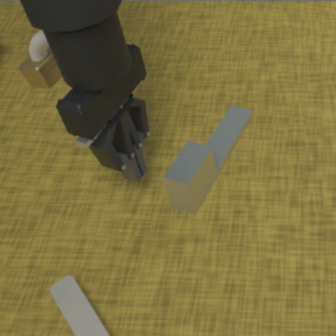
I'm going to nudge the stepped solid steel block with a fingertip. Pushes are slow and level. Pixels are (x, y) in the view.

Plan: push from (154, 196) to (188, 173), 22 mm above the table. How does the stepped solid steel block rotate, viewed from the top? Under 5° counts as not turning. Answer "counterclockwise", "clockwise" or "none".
counterclockwise
